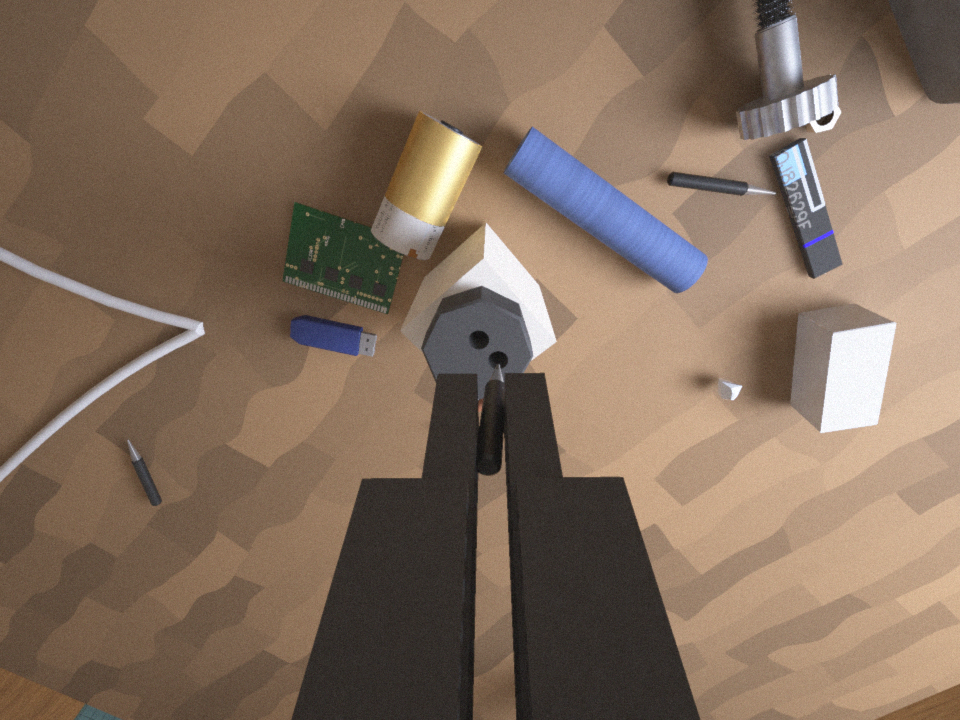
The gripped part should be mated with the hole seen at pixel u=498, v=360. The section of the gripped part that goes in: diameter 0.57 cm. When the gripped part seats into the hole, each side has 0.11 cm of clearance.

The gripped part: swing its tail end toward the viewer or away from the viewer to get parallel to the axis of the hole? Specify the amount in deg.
Away, 0.2 deg

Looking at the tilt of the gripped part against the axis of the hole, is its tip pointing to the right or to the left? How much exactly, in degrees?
Right, 3.4 deg

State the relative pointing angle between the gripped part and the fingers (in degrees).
8.3 deg

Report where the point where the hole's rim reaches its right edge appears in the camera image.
(508, 360)

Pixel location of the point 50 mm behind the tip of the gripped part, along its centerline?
(489, 451)

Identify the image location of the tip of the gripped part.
(498, 365)

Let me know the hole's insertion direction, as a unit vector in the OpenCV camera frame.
[0.01, -0.44, 0.90]

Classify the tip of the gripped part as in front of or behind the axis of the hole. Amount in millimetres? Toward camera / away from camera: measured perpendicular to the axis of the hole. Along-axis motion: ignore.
In front, 7 mm

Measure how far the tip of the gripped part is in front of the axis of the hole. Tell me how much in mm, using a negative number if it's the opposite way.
7

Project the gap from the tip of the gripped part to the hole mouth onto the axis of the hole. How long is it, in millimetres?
18 mm

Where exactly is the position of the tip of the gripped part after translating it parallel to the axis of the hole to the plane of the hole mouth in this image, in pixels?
(497, 344)

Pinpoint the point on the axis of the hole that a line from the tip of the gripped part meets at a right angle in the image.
(498, 382)

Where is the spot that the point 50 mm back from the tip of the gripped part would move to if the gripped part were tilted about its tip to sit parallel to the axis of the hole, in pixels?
(500, 451)

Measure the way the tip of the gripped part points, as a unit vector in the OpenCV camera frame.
[0.07, -0.44, 0.90]
